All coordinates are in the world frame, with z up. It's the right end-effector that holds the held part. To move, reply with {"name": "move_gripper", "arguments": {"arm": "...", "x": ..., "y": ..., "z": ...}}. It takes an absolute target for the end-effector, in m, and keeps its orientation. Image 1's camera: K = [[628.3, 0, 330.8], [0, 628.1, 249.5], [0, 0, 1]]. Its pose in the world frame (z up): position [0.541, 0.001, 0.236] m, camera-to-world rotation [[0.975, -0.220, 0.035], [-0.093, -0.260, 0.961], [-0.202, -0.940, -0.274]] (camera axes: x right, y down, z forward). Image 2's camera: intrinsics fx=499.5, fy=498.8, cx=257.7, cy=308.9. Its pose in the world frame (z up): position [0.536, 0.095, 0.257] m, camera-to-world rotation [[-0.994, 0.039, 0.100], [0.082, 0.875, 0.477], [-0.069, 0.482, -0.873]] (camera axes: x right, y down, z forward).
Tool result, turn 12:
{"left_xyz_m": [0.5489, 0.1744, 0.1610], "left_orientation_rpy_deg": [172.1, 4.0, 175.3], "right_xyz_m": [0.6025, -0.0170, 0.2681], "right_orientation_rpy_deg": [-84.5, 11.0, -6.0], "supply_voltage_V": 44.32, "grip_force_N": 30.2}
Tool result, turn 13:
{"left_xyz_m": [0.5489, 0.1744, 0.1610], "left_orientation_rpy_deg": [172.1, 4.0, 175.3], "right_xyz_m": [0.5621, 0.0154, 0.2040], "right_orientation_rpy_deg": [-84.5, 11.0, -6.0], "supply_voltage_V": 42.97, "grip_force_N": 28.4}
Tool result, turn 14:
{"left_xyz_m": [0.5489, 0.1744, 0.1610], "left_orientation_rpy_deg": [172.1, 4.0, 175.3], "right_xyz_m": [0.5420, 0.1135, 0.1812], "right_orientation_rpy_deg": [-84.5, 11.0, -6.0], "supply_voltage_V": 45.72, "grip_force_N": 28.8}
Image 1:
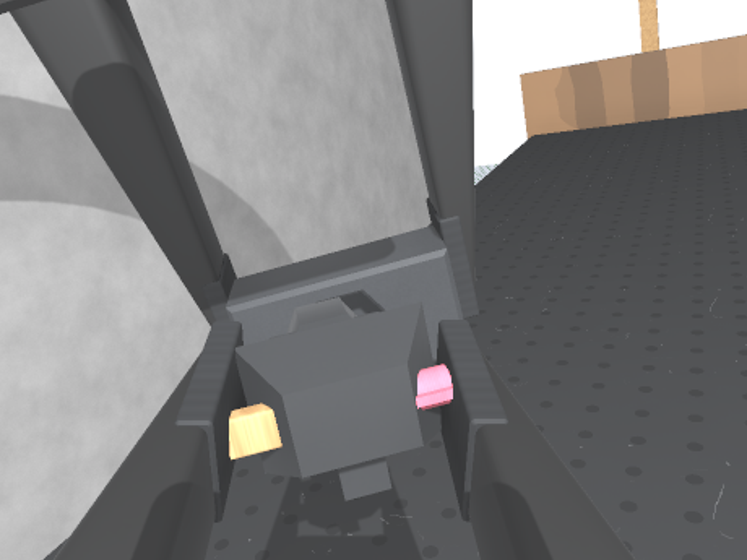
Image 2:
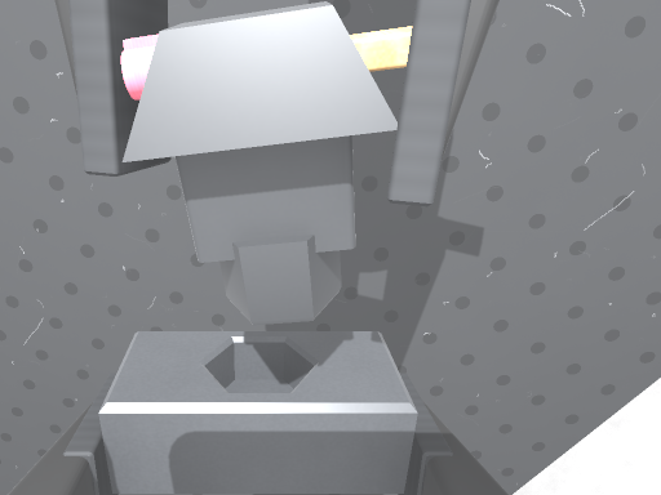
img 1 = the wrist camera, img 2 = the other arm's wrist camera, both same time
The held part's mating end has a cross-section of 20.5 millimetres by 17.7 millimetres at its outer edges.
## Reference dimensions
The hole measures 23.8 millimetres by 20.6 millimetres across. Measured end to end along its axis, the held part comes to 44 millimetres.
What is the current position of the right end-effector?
[0.5420, 0.1135, 0.1812]
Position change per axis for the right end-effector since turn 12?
[-0.0605, 0.1305, -0.0869]
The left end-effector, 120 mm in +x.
{"name": "move_gripper", "arguments": {"arm": "left", "x": 0.6689, "y": 0.1744, "z": 0.1610}}
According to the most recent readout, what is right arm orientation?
[-84.5, 11.0, -6.0]
